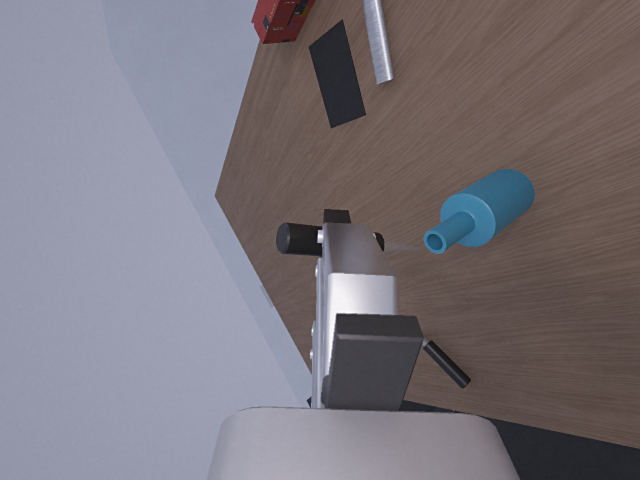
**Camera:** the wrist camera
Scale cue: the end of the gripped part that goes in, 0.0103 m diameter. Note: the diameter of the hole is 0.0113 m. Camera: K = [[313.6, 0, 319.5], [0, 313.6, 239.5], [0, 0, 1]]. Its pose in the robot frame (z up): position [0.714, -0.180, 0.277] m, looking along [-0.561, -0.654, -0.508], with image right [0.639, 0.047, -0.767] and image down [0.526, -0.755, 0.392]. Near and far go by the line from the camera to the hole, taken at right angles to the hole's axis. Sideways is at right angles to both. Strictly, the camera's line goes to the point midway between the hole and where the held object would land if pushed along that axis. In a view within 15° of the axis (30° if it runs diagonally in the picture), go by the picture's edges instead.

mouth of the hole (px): [434, 242]
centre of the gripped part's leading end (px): [418, 249]
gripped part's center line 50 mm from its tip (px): [352, 243]
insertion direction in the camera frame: [0.77, -0.39, 0.51]
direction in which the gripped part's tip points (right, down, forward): [0.87, 0.07, 0.49]
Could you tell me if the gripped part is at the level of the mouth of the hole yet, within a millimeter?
no
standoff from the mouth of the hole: 12 mm
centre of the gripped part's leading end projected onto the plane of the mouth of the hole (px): [429, 241]
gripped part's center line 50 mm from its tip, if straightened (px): [362, 286]
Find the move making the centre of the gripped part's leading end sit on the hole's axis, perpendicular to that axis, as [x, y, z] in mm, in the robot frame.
[3.0, 1.6, 0.0]
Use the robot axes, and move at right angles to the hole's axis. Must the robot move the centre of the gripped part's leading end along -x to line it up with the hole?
no
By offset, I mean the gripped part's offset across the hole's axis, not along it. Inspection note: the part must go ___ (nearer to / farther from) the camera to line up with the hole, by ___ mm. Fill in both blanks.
Nearer to, 3 mm
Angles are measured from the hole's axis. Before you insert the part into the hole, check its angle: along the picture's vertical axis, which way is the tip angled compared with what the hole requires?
Down
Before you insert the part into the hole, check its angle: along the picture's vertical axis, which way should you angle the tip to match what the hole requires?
Up
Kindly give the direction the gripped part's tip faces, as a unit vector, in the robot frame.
[0.32, -0.34, -0.89]
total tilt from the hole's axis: 27.5 degrees
